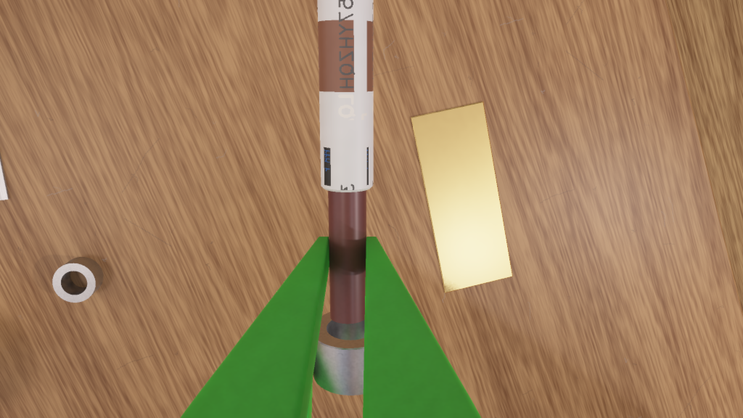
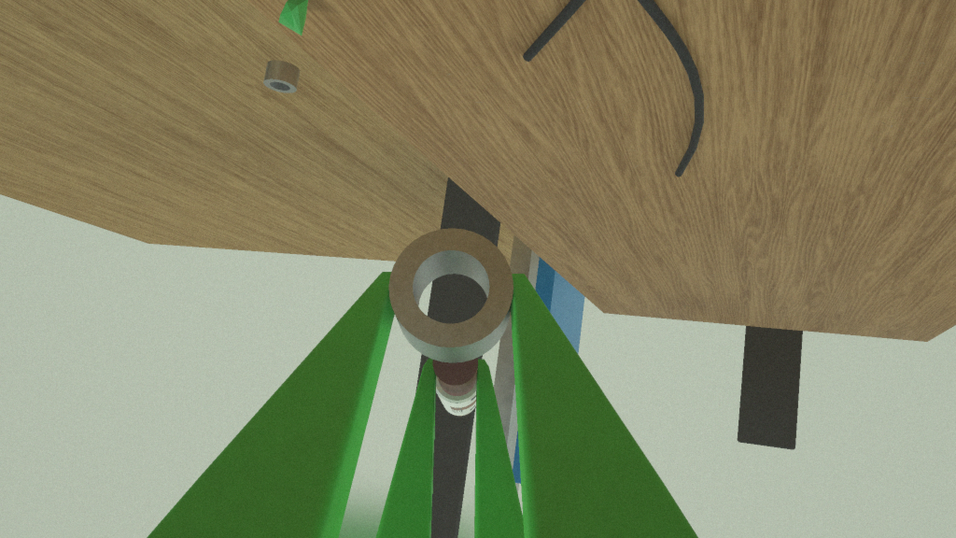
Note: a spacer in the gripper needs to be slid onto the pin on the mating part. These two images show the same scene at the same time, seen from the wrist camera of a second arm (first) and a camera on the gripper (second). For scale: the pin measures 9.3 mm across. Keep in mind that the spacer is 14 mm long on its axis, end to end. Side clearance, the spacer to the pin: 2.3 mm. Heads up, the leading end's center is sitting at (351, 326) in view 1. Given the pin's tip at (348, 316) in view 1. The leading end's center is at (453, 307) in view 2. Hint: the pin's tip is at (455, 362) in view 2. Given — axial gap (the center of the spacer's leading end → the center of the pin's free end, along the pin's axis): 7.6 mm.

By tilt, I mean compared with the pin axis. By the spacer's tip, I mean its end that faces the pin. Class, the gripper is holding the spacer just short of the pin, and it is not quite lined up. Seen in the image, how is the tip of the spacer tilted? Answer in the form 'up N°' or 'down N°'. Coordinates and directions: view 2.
down 5°

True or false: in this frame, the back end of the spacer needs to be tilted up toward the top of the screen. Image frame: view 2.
False
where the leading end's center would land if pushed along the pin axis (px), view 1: (351, 301)
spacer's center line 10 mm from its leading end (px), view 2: (451, 292)
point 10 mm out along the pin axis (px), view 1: (348, 352)

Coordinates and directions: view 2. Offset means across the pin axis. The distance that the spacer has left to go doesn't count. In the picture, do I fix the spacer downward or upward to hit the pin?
Fix it downward in the picture.

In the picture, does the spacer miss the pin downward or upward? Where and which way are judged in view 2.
It misses upward in the picture.
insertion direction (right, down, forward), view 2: [-0.01, 0.23, 0.97]
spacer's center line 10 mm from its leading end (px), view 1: (352, 358)
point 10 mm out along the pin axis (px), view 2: (454, 357)
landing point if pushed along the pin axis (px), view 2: (454, 313)
